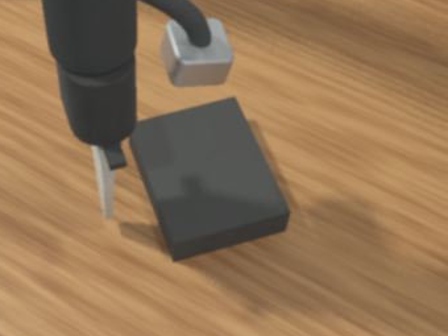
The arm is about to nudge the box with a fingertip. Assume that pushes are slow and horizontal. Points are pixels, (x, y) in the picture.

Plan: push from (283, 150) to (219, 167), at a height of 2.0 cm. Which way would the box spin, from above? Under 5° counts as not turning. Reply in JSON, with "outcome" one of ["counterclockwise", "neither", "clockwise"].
{"outcome": "neither"}
